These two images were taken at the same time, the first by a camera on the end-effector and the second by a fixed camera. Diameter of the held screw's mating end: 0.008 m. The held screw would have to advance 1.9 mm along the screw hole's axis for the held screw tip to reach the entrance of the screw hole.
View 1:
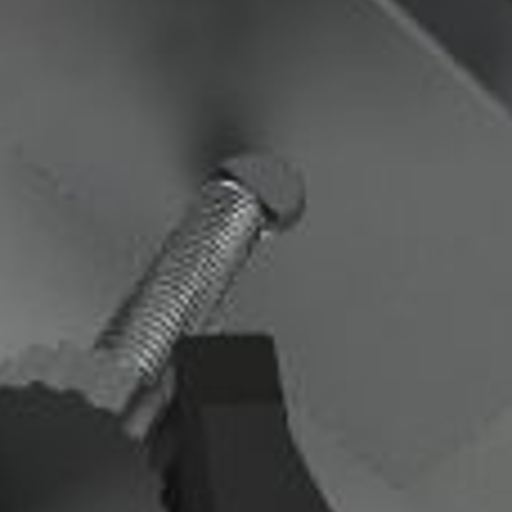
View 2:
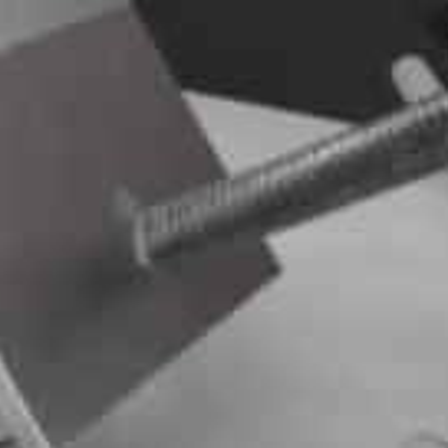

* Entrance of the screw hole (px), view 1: [256, 196]
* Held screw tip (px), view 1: [229, 214]
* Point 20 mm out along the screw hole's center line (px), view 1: [242, 310]
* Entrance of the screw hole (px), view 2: [133, 227]
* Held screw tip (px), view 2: [155, 243]
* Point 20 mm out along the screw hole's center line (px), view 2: [288, 149]
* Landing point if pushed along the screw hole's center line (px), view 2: [141, 250]
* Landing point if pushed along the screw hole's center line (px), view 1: [230, 204]
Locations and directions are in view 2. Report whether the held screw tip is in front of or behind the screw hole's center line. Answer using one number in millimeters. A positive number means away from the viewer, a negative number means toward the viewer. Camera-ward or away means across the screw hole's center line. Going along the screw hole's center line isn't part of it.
-1.0
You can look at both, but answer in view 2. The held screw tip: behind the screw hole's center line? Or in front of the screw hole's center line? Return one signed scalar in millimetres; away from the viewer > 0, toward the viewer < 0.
-1.0
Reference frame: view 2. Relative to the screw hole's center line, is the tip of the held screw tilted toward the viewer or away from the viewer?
Away
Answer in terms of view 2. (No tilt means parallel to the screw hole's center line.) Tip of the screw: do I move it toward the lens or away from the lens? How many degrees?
Toward the lens, 12°
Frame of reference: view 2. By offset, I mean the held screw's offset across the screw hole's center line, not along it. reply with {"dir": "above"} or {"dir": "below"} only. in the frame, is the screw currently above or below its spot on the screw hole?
{"dir": "below"}
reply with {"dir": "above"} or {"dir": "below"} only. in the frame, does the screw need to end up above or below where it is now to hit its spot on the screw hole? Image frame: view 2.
{"dir": "above"}
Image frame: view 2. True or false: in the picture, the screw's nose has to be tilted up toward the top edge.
False
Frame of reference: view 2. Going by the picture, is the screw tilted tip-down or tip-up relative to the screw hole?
tip-up
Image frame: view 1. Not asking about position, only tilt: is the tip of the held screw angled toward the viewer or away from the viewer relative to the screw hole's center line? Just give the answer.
Away
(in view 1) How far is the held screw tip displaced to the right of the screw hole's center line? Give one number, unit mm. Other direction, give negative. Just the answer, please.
-2.6
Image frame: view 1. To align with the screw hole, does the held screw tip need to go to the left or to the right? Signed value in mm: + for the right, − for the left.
+2.6
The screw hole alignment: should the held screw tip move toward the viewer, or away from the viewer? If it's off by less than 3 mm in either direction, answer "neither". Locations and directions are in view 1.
neither
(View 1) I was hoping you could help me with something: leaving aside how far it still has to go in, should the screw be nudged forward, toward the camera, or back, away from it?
forward
